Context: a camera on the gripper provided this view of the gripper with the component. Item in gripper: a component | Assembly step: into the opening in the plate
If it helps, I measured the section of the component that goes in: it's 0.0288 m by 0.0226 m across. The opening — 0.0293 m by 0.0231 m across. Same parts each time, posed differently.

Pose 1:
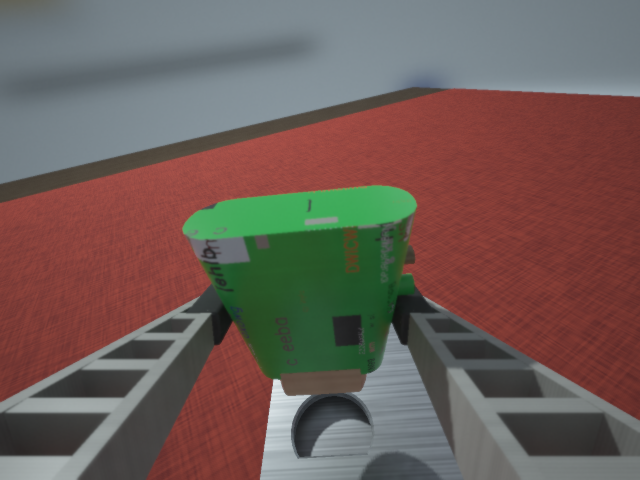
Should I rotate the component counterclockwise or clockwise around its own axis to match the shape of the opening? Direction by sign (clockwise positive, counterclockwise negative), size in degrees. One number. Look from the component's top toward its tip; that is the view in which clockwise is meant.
0

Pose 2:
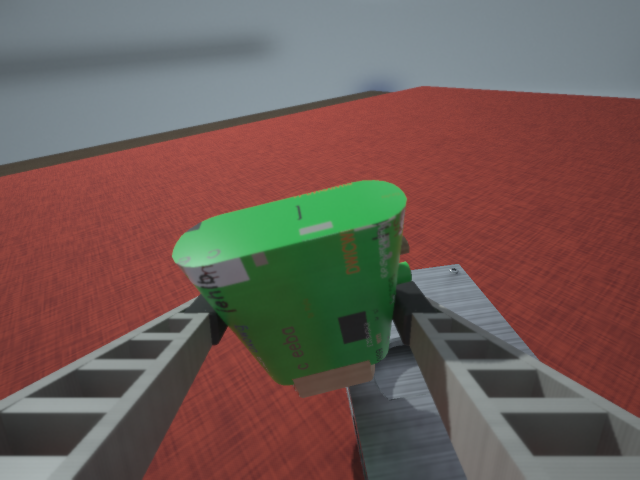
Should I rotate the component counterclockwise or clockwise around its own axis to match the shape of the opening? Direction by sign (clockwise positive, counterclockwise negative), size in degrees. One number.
1

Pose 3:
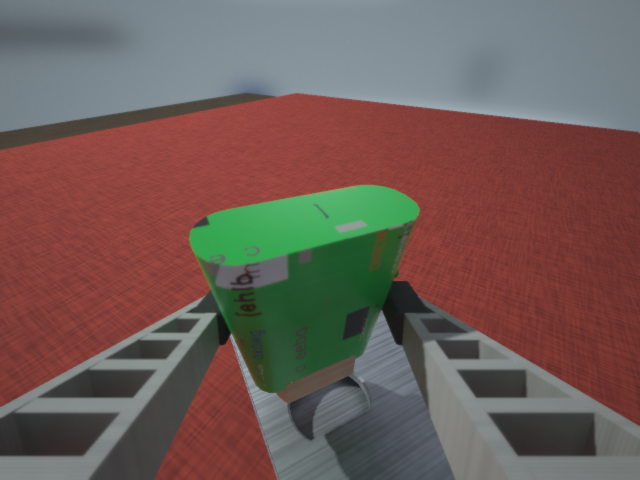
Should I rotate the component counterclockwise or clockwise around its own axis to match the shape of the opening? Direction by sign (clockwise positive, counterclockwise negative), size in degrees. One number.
-1

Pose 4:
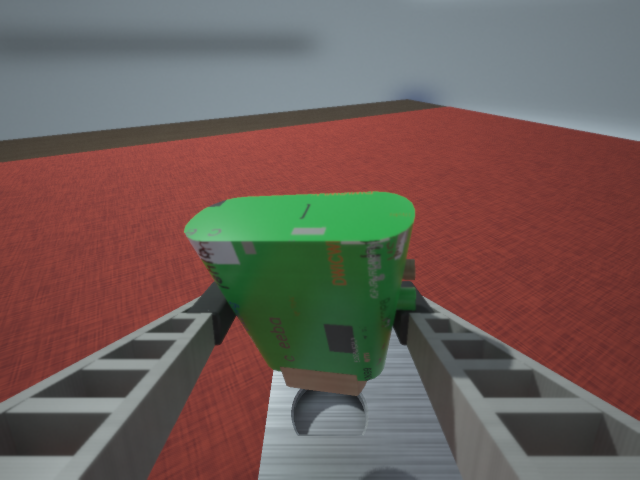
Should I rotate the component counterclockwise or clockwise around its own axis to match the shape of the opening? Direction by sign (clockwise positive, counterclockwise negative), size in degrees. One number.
-12

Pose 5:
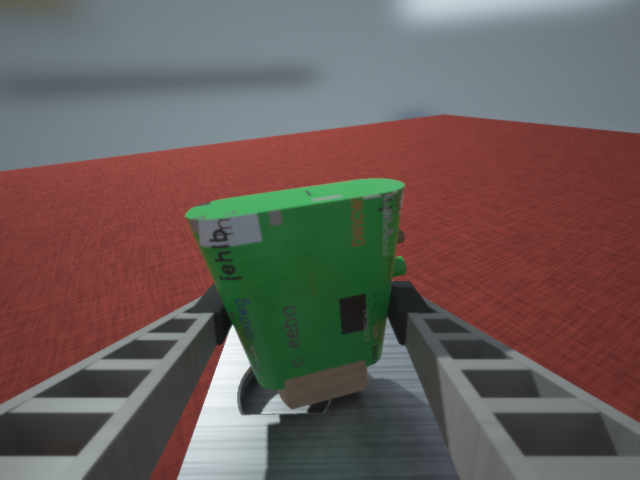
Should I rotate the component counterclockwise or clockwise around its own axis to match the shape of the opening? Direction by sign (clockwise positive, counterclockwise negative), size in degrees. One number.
14
